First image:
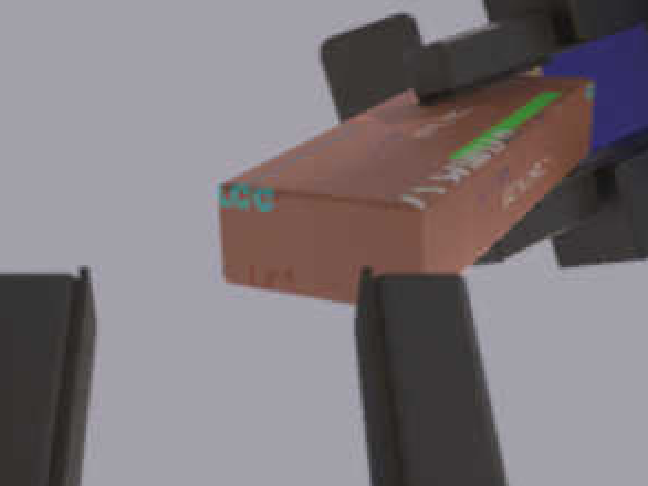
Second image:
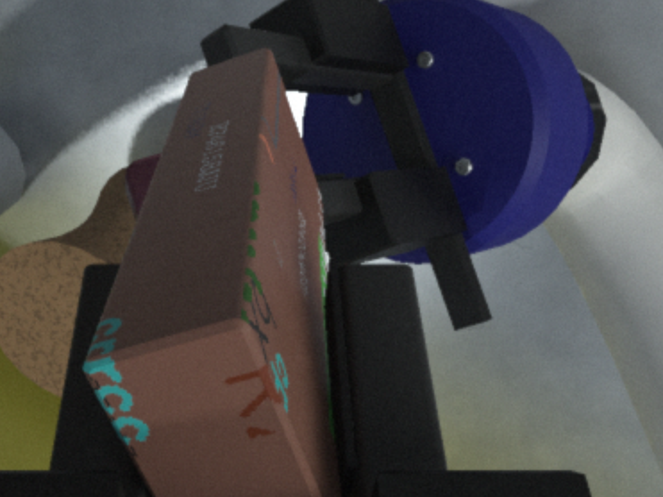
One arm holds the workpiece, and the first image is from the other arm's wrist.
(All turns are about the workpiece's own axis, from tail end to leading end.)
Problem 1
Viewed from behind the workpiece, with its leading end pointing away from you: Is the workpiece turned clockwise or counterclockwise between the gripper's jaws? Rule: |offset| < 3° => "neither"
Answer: counterclockwise
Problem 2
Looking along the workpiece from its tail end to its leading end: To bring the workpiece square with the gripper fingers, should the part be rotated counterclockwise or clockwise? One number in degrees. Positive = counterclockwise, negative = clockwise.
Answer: -20
